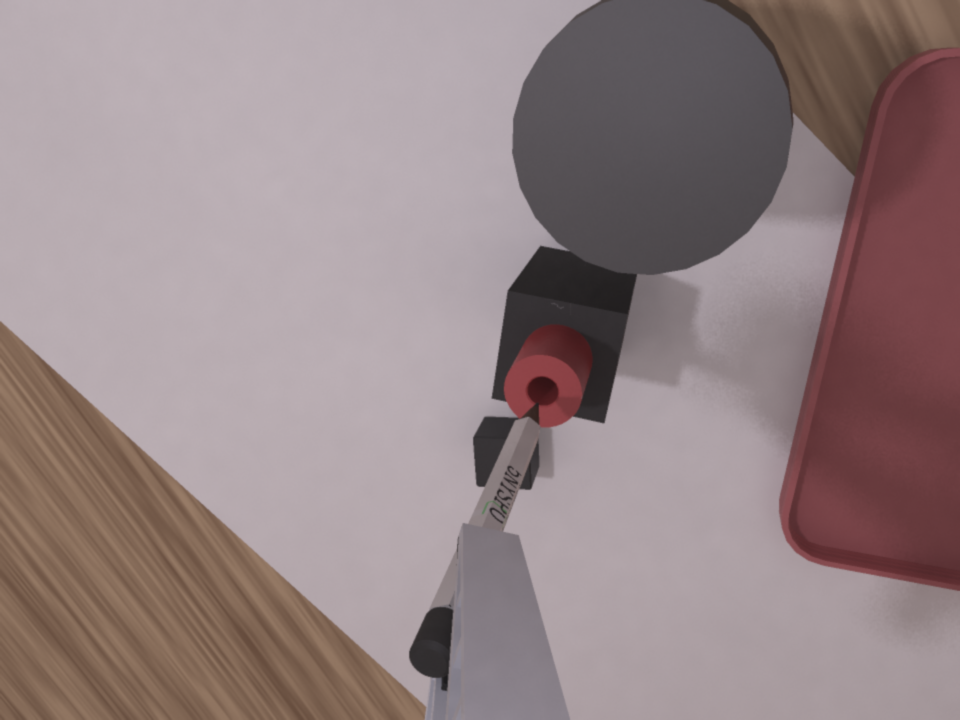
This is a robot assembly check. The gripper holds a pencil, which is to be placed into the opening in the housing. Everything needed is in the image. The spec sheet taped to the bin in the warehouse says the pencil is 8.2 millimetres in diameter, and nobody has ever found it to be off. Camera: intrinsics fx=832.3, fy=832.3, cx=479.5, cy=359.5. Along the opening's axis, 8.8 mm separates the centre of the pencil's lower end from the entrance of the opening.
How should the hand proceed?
It's lined up and straight, so push it straight in.

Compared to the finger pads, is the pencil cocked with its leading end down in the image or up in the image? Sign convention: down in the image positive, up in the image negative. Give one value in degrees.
0
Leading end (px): [537, 403]
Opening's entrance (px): [542, 391]
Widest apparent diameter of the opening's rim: 32 px
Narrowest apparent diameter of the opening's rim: 28 px
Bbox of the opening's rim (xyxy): [527, 377, 558, 406]
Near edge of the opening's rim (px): [548, 378]
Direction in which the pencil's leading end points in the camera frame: [0.23, -0.36, 0.91]
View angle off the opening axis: 25 degrees
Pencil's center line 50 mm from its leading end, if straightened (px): [502, 486]
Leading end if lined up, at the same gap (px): [537, 403]
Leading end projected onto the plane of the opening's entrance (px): [542, 392]
